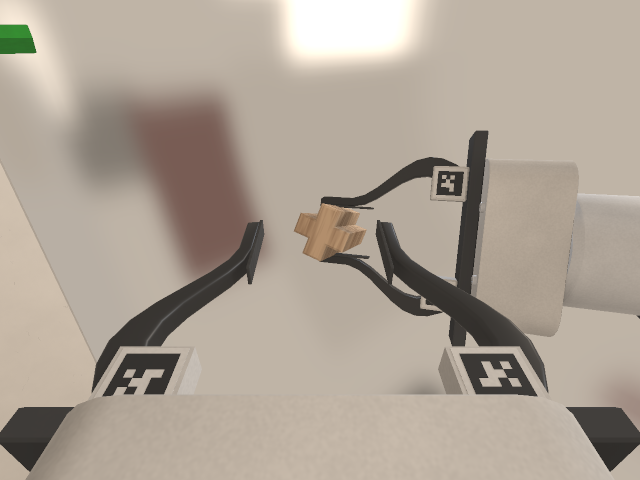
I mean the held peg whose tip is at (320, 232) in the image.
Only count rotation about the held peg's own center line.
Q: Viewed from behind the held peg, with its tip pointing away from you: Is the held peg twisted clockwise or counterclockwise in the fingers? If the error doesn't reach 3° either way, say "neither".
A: Counterclockwise
